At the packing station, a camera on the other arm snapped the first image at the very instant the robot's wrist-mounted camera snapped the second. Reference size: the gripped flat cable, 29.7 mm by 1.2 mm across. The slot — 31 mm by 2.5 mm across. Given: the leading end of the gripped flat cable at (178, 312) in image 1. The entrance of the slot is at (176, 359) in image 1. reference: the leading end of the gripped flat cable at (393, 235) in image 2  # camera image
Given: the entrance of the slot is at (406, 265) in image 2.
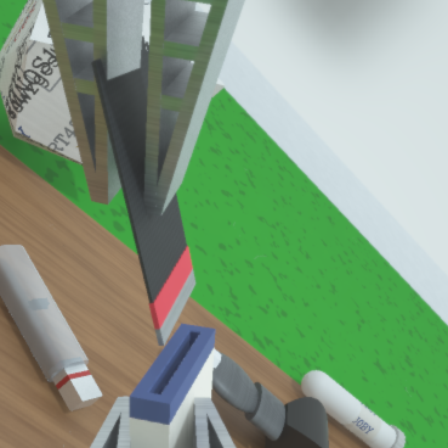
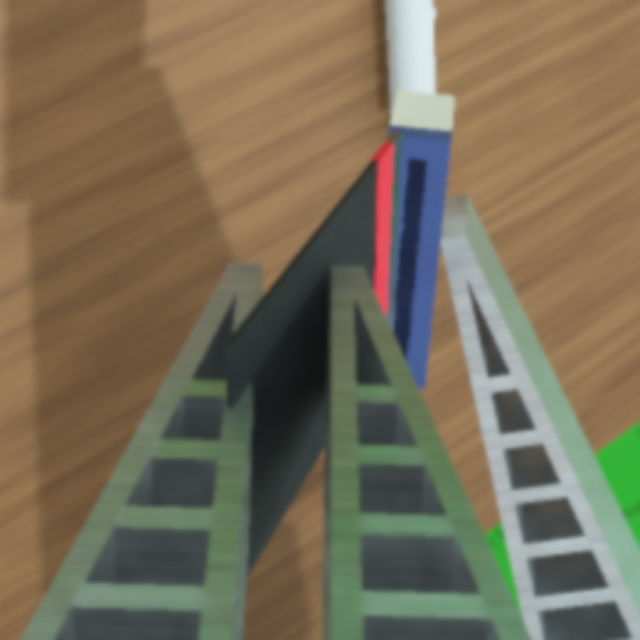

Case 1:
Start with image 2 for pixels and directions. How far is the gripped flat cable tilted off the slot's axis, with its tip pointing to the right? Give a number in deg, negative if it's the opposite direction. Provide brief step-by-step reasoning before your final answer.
Tip at (393, 235)
30 mm back along its center line: (320, 343)
If it were straight, that would be at (377, 328)
The difference has a component of 54.7 px to the left
At about 8.82 px/mm, that's 54.7 / 8.82 = 6.2 mm
Its tail end leans asin(6.2 / 30) = 12° that way, so its tip points to the right
Answer: 12

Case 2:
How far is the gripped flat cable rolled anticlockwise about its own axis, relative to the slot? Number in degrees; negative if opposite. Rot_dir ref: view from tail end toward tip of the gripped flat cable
2

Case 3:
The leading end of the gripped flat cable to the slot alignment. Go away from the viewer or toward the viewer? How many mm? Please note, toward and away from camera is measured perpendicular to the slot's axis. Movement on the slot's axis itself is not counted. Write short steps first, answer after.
Image 2: tip at (393, 235), slot at (406, 265)
Image 1: tip at (178, 312), slot at (176, 359)
Let g be the gap along the axis, d the offset away from image 2's camera, and s the offset to the right in image 2
s ≈ -2.4 mm
In image 2 it looks -3.7 mm out along the axis: 0.37 g + 0.93 d + 0.01 s = -3.7
In image 1 it looks 10.7 mm out along the axis: 0.88 g - 0.44 d - 0.15 s = 10.7
Solving: g = 8.2 mm, d = -7.2 mm
Answer: away, 7.2 mm

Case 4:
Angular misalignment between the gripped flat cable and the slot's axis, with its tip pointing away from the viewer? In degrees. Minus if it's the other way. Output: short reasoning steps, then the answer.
Tip at (393, 235)
30 mm back along its center line: (320, 343)
If it were straight, that would be at (377, 328)
The difference has a component of 26.9 px away from the viewer
At about 8.05 px/mm, that's 26.9 / 8.05 = 3.3 mm
Its tail end leans asin(3.3 / 30) = 6° that way, so its tip points toward the viewer
Answer: -6
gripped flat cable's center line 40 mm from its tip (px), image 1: (139, 137)
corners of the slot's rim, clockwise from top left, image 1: (190, 330), (200, 331), (160, 393), (148, 391)
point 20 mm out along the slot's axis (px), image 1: (179, 275)
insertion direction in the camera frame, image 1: [-0.03, 0.90, 0.44]
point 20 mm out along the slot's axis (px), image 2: (398, 324)
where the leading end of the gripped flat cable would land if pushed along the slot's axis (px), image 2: (397, 215)
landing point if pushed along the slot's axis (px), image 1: (177, 344)
